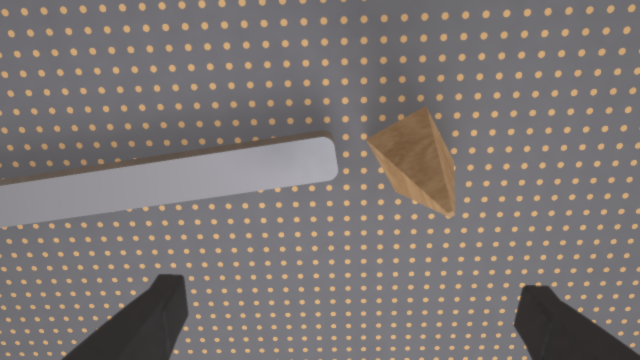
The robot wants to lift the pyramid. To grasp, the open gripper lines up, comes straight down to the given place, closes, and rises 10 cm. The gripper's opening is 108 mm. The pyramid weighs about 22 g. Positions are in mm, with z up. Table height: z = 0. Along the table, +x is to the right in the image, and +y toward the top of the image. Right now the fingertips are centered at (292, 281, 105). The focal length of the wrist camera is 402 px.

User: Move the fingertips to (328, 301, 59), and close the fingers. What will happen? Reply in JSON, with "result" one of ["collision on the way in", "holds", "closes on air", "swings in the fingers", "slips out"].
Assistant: {"result": "holds"}
